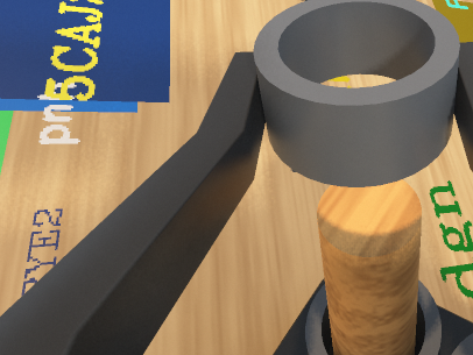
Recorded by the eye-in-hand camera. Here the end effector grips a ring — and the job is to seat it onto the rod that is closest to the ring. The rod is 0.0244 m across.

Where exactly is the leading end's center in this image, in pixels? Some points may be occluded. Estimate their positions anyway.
[360, 116]
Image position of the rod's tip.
[369, 210]
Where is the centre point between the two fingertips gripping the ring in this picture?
[358, 70]
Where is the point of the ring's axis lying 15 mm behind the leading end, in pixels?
[357, 58]
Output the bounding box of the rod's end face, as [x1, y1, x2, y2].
[317, 170, 421, 257]
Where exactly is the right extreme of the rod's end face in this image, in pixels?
[421, 207]
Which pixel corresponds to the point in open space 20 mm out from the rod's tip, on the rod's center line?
[367, 148]
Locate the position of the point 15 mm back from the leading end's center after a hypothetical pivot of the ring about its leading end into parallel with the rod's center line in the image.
[357, 58]
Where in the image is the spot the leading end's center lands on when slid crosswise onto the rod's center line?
[366, 129]
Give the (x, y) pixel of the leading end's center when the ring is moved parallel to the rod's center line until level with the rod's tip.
[363, 195]
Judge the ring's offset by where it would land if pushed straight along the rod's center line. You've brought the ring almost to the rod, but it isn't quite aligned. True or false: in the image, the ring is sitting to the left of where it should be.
True
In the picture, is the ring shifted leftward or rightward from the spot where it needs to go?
It's shifted leftward.
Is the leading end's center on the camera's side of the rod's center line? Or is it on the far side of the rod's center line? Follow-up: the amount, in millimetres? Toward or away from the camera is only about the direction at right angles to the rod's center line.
far side, 4 mm
